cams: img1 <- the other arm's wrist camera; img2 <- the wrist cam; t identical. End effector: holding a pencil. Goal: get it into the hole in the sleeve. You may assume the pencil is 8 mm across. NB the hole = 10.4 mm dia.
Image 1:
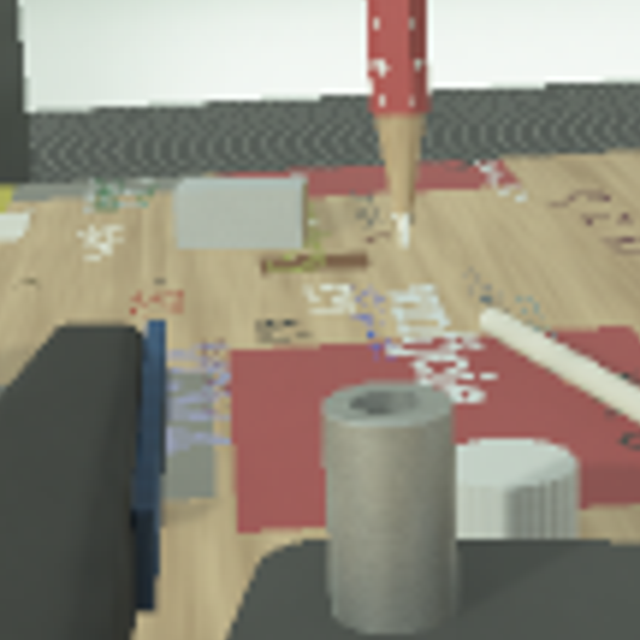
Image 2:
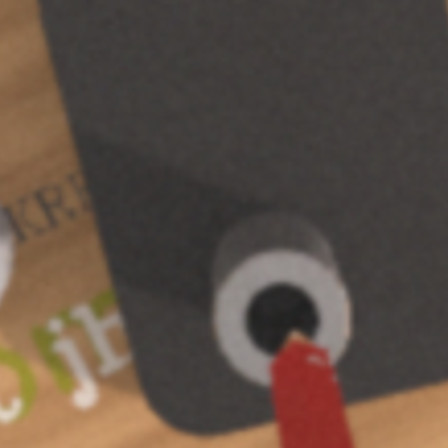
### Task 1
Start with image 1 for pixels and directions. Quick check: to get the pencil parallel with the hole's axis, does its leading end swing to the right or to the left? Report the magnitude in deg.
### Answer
0°
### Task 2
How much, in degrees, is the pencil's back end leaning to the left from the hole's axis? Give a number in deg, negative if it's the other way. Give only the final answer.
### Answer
0
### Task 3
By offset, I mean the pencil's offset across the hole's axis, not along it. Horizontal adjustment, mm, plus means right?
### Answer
-3.1 mm
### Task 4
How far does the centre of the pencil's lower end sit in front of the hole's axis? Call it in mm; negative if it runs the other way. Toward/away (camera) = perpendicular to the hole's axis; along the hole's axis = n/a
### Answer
1.8
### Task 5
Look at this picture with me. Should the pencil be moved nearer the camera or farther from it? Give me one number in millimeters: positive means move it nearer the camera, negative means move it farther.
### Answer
-1.8 mm
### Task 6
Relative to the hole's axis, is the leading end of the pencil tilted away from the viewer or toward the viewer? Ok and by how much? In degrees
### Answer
0°
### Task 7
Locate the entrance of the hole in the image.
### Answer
[387, 401]
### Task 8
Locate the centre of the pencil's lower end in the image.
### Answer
[404, 246]
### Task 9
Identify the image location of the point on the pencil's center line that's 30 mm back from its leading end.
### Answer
[396, 27]
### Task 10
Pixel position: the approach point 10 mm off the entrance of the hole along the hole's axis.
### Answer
[385, 333]
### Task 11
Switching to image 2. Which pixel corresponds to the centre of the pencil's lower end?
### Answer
[294, 334]
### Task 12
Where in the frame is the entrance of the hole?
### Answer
[282, 320]
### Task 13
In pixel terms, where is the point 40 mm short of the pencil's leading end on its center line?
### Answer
[313, 427]
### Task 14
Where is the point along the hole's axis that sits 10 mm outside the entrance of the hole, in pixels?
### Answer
[285, 338]
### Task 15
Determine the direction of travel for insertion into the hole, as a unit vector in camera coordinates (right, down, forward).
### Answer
[-0.07, -0.40, 0.92]
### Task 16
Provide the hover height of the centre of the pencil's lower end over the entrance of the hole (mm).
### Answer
23.0 mm
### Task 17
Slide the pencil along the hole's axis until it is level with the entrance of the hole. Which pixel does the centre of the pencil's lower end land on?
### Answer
[286, 294]
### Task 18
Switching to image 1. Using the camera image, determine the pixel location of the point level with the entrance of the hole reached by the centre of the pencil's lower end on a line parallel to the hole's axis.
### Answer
[409, 405]
